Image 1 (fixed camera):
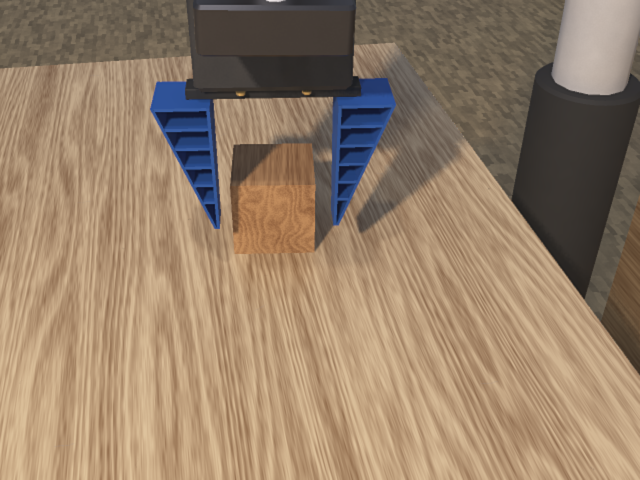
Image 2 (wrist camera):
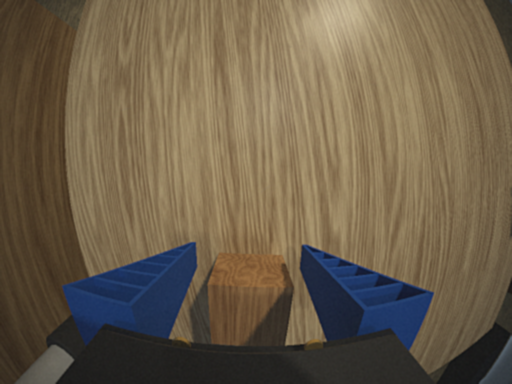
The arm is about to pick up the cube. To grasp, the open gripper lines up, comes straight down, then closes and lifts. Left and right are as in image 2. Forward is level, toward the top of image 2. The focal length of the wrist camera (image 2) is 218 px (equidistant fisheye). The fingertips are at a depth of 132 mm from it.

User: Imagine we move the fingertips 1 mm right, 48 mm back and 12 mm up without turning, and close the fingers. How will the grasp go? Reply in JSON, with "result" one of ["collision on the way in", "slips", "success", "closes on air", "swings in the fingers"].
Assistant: {"result": "success"}

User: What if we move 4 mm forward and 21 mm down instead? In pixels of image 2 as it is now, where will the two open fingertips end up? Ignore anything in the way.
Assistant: [202, 239] and [294, 240]
